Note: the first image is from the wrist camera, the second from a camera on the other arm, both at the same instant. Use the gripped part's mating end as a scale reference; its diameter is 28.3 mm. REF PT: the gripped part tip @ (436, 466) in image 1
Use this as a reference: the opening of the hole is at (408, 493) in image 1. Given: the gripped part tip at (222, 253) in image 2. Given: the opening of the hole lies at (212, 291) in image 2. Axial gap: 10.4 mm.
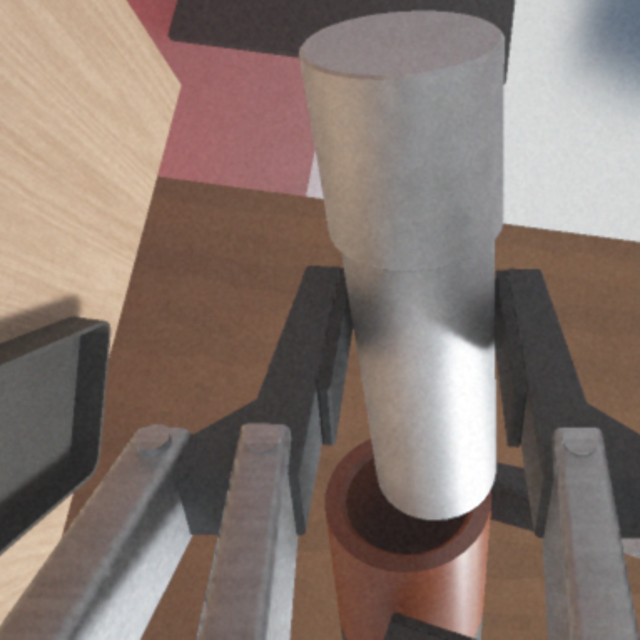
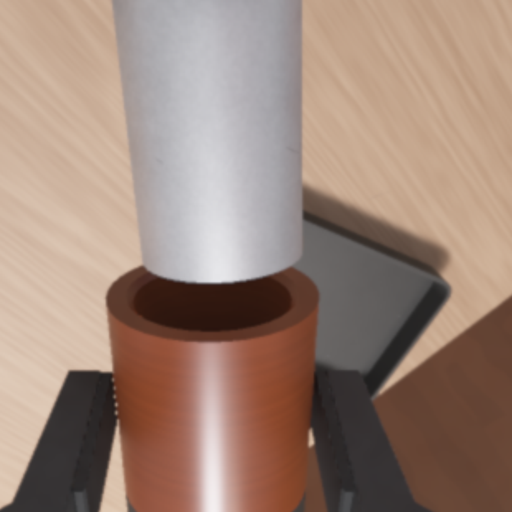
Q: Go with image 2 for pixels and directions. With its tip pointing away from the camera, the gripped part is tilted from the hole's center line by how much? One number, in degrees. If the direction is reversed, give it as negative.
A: -2.6
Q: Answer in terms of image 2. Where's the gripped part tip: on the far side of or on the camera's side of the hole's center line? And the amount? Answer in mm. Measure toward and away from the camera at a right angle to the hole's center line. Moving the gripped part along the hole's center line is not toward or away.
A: Camera's side, 6.6 mm
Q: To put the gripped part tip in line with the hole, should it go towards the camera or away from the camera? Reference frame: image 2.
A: Away
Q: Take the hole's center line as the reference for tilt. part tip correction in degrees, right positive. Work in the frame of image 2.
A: -2.8
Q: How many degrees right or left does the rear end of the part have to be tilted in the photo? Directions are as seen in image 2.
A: 2.8° right.
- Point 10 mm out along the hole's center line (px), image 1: (407, 466)
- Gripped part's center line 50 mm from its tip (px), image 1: (422, 304)
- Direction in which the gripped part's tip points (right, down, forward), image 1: [0.06, 0.83, 0.56]
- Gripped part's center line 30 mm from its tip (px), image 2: (211, 69)
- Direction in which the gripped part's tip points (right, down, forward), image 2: [0.06, 0.89, 0.45]
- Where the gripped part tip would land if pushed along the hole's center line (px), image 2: (222, 306)
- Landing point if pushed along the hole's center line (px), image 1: (435, 494)
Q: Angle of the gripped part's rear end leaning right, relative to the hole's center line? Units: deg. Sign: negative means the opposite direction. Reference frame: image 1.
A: -3.3
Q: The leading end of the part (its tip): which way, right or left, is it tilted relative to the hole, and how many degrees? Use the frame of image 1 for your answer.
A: Right, 3.3°
